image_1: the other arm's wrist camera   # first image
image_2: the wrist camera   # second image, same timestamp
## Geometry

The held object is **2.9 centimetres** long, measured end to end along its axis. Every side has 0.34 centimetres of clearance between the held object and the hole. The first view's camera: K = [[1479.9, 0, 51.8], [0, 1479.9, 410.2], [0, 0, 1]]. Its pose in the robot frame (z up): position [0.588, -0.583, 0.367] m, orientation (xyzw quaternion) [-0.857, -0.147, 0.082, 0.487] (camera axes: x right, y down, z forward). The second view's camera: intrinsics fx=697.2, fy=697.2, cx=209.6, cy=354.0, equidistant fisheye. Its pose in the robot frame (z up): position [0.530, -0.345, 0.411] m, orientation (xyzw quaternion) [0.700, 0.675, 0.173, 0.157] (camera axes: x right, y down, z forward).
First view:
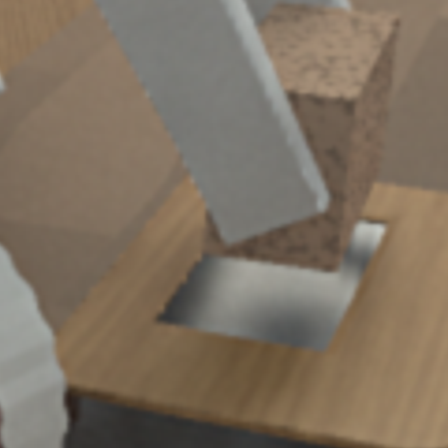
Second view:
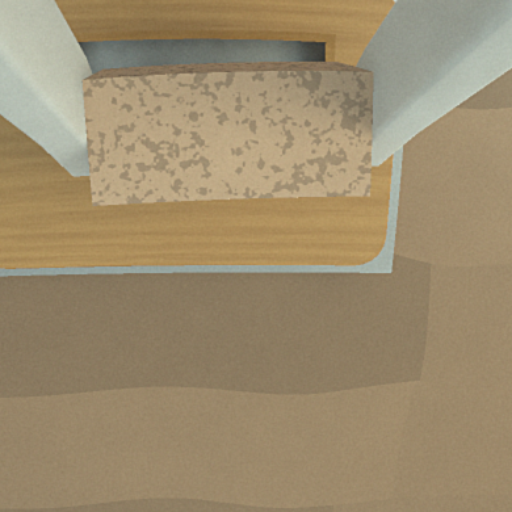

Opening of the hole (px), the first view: (279, 264)
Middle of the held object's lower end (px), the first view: (297, 208)
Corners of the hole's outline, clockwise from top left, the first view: (240, 196), (389, 218), (326, 347), (153, 317)
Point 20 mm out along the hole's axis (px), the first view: (288, 157)
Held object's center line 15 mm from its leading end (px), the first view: (305, 127)
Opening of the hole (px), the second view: (199, 103)
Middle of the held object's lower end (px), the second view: (223, 114)
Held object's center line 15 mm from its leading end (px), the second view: (226, 124)
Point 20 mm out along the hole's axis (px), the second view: (201, 114)
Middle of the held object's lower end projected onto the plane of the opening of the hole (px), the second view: (221, 109)
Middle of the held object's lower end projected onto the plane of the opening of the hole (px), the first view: (293, 255)
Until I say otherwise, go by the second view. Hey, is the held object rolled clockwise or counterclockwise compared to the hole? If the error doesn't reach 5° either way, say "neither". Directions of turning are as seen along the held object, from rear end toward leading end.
neither
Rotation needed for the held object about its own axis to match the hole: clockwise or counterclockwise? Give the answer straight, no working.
Clockwise
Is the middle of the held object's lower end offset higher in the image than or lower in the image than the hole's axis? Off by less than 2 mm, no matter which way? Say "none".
none
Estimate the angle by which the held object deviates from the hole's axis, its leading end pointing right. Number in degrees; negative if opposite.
0
